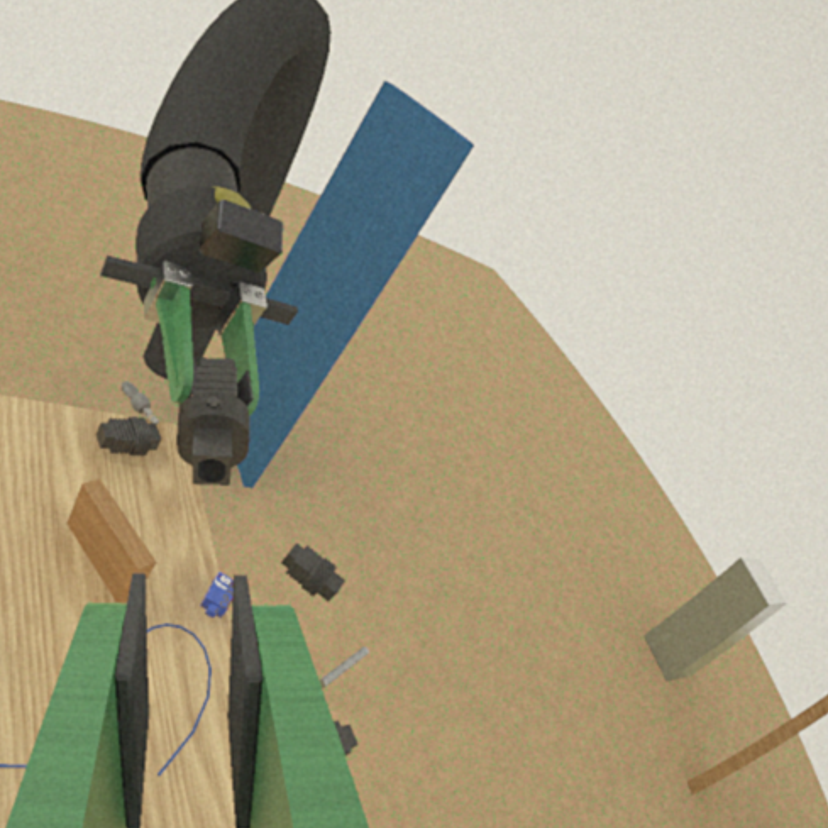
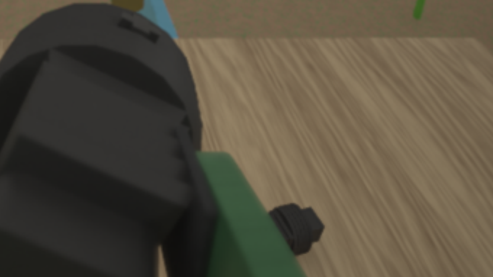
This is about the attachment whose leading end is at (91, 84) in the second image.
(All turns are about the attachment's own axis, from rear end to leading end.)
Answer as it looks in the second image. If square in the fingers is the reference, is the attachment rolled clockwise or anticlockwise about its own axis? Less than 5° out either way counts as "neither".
Clockwise
